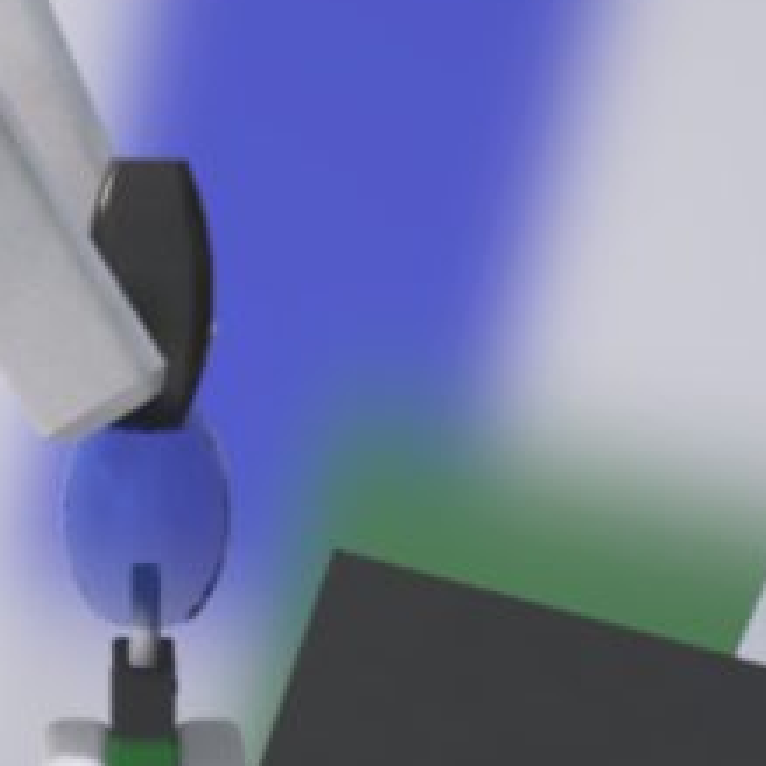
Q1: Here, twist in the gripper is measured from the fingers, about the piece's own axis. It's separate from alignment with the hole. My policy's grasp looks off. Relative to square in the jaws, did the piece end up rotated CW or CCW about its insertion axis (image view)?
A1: CCW
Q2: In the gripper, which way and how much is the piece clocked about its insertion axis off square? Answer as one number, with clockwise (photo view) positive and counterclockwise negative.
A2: -15°
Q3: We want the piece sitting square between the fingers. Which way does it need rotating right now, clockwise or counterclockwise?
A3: It needs rotating clockwise, by 15°.
